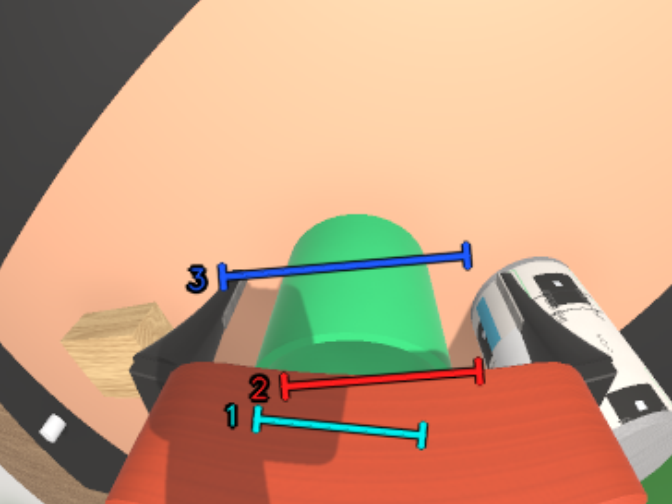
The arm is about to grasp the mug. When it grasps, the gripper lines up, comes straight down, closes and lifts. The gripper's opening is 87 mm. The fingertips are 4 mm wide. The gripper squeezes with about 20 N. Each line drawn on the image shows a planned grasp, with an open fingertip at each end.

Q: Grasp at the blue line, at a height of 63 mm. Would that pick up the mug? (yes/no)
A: no
